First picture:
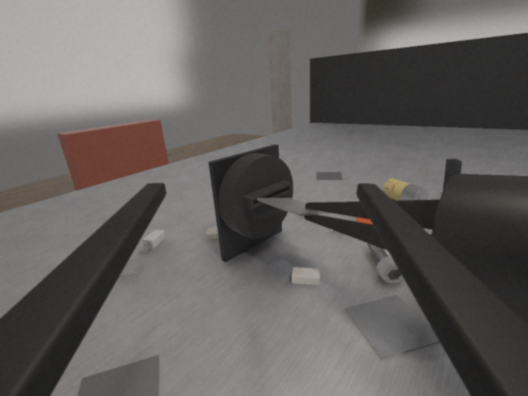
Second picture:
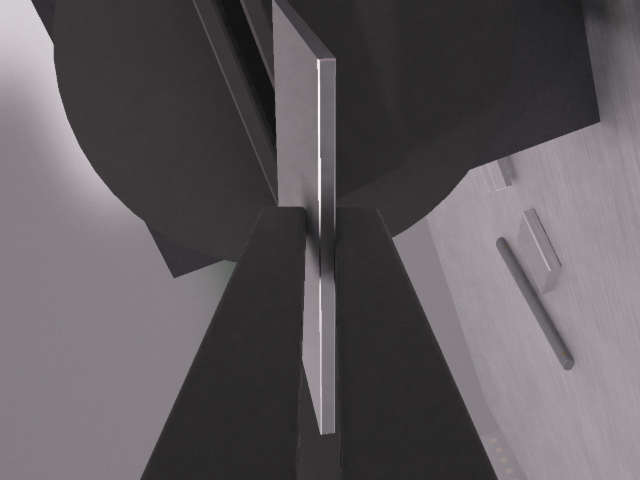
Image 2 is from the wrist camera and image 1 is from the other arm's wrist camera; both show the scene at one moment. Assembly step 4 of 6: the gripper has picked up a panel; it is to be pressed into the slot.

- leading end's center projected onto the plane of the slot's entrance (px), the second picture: (278,129)
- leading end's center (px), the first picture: (274,199)
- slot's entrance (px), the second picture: (266,102)
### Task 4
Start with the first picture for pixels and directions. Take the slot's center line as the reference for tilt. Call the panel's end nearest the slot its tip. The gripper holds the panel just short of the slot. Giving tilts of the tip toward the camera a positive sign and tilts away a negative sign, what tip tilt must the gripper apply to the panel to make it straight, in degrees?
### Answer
-3°
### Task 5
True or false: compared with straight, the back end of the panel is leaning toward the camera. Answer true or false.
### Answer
false
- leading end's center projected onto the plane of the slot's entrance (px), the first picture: (268,197)
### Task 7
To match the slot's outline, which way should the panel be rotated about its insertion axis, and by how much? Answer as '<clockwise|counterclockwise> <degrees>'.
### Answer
counterclockwise 19
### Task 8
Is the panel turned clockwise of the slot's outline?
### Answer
Yes.
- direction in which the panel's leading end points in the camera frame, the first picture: [-0.71, -0.25, 0.66]
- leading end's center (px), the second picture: (282,144)
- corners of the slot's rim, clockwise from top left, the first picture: (253,201), (289,186), (289,189), (253,205)
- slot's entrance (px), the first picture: (272,195)
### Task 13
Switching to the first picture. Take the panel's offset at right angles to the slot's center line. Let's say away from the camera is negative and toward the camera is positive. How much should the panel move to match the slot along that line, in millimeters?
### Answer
-5.3 mm
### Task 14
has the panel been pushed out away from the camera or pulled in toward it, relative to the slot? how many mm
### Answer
pulled in toward the camera, 5.3 mm
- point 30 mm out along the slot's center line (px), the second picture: (279,155)
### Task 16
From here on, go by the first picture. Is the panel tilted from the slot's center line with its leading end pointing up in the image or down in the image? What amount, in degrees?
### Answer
1° up
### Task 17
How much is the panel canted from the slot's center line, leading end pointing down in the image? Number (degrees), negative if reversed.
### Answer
-1
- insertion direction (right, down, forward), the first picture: [-0.69, -0.23, 0.69]
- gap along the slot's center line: 8.9 mm
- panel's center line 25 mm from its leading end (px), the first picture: (292,205)
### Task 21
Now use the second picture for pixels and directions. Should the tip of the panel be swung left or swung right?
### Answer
It should be swung right.
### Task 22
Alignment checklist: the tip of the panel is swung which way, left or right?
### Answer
left
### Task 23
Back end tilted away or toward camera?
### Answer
toward
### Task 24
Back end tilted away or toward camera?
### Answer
toward
